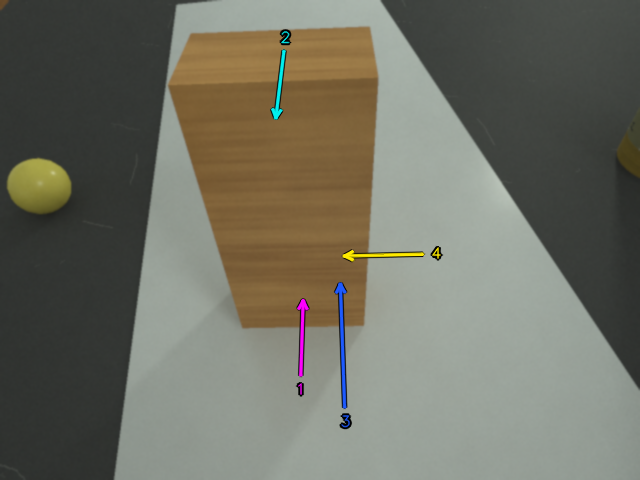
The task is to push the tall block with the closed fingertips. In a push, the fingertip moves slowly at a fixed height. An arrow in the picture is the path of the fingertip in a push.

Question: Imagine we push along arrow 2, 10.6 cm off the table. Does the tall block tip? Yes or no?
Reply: Yes
